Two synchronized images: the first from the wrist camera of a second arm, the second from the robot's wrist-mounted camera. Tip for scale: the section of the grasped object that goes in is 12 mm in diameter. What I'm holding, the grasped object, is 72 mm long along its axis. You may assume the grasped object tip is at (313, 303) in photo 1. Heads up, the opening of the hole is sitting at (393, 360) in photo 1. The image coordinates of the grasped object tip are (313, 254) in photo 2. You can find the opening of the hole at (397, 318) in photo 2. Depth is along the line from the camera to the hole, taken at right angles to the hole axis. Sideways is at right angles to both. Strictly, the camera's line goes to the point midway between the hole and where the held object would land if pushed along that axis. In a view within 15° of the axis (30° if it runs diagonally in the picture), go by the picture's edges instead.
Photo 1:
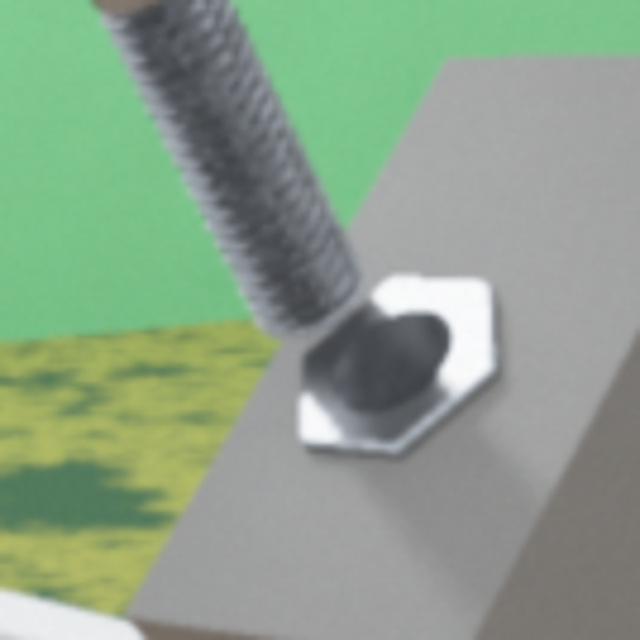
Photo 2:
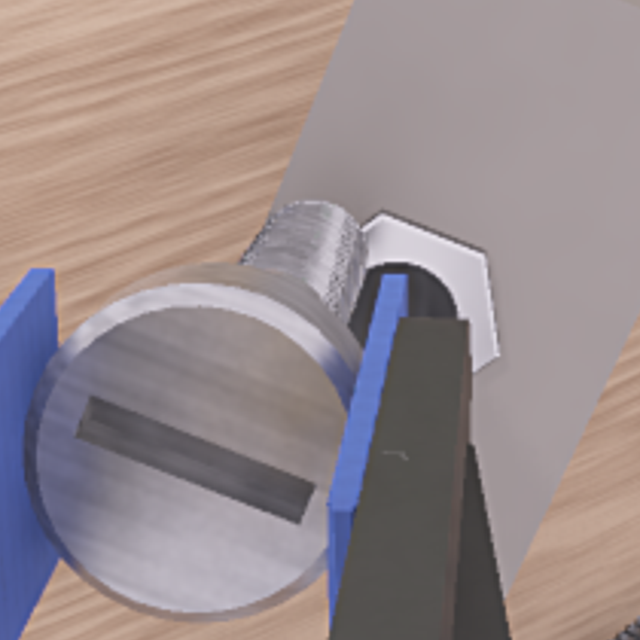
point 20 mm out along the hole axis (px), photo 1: (298, 216)
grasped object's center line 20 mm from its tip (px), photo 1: (229, 136)
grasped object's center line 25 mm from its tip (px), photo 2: (284, 304)
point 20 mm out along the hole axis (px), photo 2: (378, 396)
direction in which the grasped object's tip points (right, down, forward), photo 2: [-0.03, -0.11, 0.99]
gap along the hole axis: 2.5 mm
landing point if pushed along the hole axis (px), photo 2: (316, 245)
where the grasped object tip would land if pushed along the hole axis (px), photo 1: (325, 320)
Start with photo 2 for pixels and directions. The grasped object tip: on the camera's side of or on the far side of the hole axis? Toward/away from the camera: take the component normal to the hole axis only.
camera's side
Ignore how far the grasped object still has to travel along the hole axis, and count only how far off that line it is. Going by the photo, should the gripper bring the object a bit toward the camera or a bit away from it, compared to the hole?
A bit away from the camera, 5.2 mm.
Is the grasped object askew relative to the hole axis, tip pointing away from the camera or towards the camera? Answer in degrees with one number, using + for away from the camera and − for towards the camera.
+10
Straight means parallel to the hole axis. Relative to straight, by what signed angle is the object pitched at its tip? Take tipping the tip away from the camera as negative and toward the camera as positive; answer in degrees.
-10°
